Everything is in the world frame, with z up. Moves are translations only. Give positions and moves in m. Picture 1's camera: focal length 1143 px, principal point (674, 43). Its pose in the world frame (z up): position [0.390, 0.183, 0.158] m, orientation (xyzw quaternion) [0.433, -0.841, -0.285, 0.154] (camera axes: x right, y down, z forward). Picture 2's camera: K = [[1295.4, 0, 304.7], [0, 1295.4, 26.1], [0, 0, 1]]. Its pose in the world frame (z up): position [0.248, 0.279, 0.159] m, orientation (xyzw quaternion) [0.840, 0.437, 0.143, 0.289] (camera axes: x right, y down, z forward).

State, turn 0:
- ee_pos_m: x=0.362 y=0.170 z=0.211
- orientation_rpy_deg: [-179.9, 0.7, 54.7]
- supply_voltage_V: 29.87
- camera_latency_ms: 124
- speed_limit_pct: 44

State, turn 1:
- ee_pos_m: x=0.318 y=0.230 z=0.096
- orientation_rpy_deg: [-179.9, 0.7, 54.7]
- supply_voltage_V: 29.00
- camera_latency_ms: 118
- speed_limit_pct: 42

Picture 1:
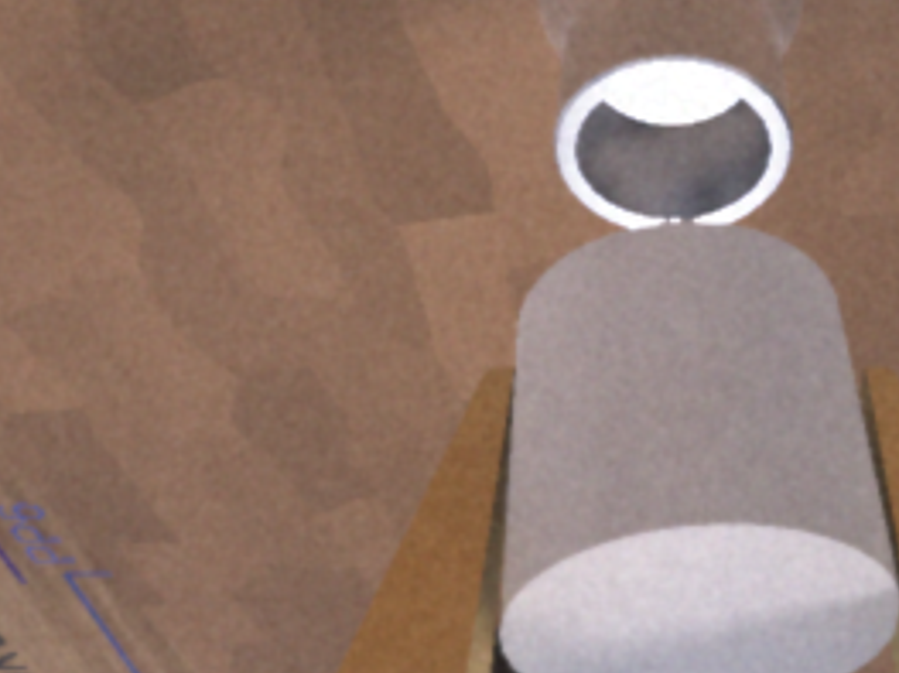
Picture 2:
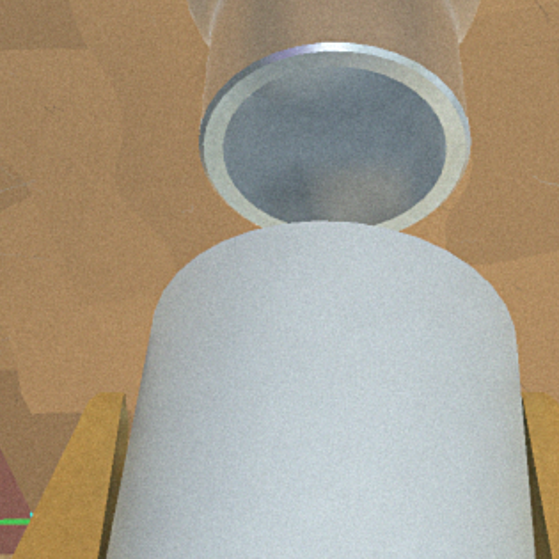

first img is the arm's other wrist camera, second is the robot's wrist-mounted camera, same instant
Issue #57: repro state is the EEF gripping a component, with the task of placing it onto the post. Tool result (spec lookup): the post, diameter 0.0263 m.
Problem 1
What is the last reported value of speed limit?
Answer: 42%
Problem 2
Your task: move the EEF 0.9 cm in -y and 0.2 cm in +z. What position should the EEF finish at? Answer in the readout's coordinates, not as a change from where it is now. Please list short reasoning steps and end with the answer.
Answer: Now at x=0.318 y=0.230 z=0.096
Move by x=0.000 y=-0.009 z=0.002
x: 0.318 + 0.000 = 0.318
y: 0.230 - 0.009 = 0.221
z: 0.096 + 0.002 = 0.098
Answer: x=0.318 y=0.221 z=0.098
